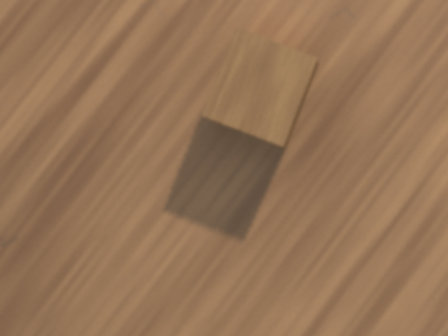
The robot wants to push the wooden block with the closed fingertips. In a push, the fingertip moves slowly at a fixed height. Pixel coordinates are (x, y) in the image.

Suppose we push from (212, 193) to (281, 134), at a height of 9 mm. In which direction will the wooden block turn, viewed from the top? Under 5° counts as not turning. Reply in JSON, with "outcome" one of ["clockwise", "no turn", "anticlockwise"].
{"outcome": "anticlockwise"}
